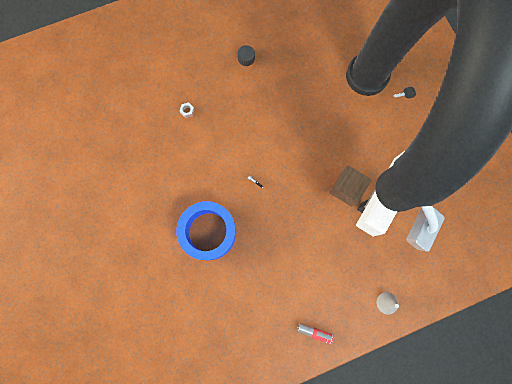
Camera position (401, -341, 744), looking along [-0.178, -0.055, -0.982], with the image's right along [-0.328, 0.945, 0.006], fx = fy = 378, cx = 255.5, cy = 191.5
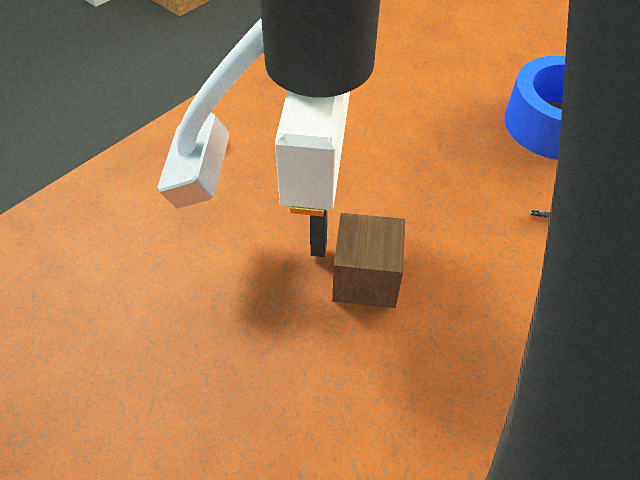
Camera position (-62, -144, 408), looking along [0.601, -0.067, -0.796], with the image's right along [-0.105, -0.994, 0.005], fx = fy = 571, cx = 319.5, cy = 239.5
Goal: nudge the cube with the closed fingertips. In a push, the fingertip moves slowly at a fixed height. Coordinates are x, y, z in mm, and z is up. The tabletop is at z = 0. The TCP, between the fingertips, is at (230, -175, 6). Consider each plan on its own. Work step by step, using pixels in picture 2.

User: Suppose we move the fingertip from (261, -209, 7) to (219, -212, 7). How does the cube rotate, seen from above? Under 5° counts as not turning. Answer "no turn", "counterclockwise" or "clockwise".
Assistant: Center of mass: (368, 260)
Path: (352, 218) to (361, 256)
The line of the push goes through the center of mass.
That leaves almost no lever to turn it.
Answer: no turn

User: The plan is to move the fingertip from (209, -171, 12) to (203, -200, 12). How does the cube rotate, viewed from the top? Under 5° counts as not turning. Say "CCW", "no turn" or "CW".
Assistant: Center of mass: (368, 260)
Path: (315, 266) to (351, 269)
Looking along the push, its line passes 1 mm right of the center of mass.
That leaves almost no lever to turn it.
Answer: no turn

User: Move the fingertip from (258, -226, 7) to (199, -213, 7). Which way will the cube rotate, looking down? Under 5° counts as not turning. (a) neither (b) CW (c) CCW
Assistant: Center of mass: (368, 260)
Path: (371, 219) to (366, 275)
The line of the push goes through the center of mass.
That leaves almost no lever to turn it.
Answer: a

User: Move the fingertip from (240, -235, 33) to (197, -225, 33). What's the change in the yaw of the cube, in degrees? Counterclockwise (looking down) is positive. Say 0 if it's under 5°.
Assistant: Center of mass: (368, 260)
Path: (387, 216) to (384, 257)
Looking along the push, its line passes 13 mm left of the center of mass.
Pushing on the left turns it clockwise.
Answer: -21

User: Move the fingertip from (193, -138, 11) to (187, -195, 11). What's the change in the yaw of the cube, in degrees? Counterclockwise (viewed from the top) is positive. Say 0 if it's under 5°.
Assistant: Center of mass: (368, 260)
Path: (278, 286) to (347, 286)
Looking along the push, its line passes 15 mm right of the center of mass.
Pushing on the right turns it counterclockwise.
Answer: 11

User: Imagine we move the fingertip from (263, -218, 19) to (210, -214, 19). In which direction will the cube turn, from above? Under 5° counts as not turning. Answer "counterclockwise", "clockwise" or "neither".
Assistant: Center of mass: (368, 260)
Path: (361, 208) to (367, 256)
The line of the push goes through the center of mass.
That leaves almost no lever to turn it.
Answer: neither

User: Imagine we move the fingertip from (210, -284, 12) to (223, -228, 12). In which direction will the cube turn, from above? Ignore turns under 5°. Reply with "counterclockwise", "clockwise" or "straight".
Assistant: Center of mass: (368, 260)
Path: (447, 254) to (379, 247)
Looking along the push, its line passes 25 mm right of the center of mass.
Pushing on the right turns it counterclockwise.
Answer: counterclockwise

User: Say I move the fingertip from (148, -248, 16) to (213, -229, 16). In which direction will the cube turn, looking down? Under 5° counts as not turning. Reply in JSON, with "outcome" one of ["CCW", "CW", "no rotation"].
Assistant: Center of mass: (368, 260)
Path: (422, 319) to (383, 253)
Looking along the push, its line passes 19 mm right of the center of mass.
Pushing on the right turns it counterclockwise.
Answer: {"outcome": "CCW"}
